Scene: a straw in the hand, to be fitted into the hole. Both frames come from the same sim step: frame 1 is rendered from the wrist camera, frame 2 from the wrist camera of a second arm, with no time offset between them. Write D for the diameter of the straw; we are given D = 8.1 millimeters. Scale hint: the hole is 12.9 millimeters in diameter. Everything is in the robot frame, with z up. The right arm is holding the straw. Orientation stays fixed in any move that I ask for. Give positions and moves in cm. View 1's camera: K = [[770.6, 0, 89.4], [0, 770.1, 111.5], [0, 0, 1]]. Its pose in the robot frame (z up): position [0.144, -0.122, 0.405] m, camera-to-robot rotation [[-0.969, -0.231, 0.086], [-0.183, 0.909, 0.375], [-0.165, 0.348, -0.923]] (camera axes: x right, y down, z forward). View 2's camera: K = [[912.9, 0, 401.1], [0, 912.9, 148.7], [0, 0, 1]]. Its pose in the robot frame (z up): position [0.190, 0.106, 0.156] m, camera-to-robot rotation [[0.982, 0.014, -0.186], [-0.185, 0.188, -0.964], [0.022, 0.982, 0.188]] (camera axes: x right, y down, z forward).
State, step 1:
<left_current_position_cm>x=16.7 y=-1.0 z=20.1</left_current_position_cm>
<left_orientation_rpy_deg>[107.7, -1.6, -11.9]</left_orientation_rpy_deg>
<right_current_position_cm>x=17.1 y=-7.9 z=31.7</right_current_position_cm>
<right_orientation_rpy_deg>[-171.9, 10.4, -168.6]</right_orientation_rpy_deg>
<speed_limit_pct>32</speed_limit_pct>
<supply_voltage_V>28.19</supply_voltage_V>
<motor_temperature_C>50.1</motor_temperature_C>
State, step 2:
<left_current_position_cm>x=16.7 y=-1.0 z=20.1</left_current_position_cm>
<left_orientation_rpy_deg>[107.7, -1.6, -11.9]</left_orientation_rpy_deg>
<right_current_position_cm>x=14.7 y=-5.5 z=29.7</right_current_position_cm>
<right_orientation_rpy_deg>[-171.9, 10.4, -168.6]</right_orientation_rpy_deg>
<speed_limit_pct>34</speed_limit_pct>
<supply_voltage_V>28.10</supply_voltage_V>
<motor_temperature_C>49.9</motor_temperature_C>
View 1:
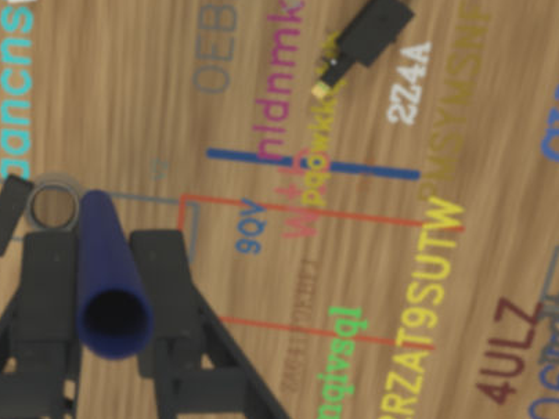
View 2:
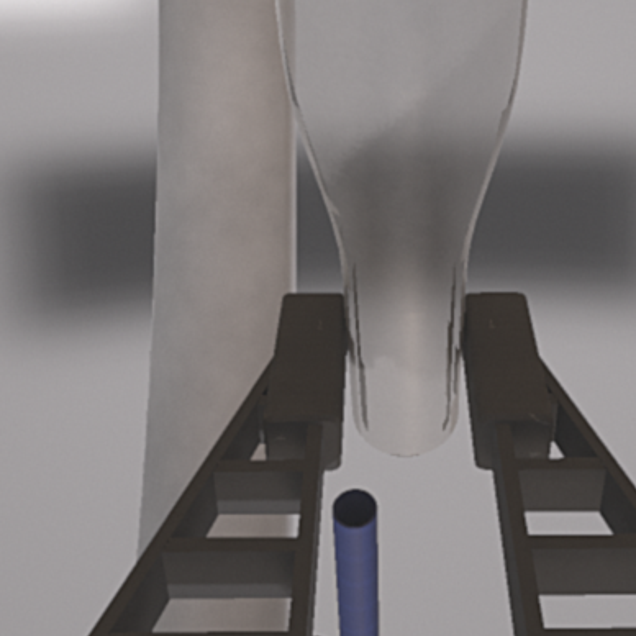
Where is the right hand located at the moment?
x=14.7 y=-5.5 z=29.7
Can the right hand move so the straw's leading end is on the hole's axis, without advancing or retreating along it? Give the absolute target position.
x=15.7 y=-5.3 z=29.9
